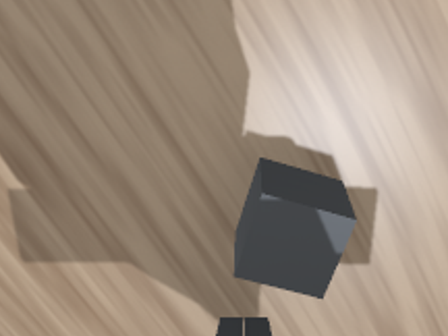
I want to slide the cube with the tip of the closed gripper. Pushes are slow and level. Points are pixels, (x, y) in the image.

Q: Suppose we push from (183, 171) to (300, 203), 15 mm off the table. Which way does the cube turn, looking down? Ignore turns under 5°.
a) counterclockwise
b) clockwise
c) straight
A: b
